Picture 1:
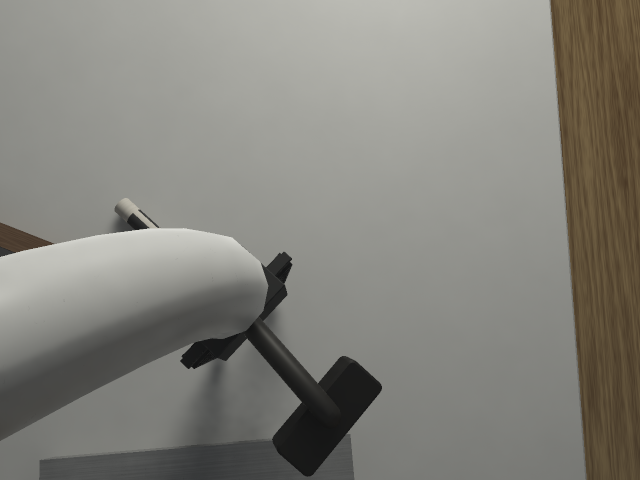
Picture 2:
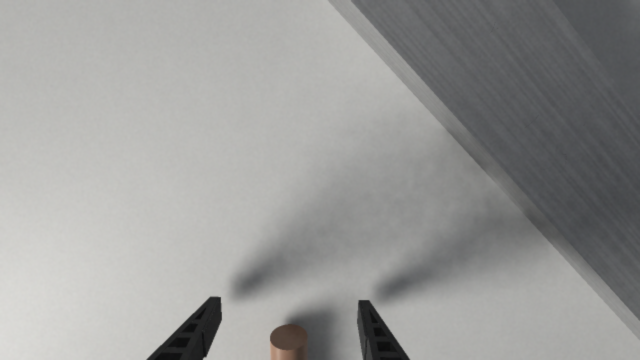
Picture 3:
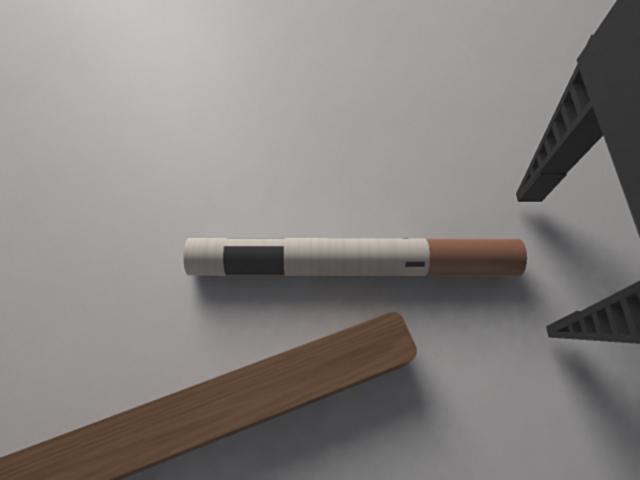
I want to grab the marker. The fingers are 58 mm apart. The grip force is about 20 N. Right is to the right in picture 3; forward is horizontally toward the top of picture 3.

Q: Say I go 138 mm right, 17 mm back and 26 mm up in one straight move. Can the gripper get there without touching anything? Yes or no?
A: No
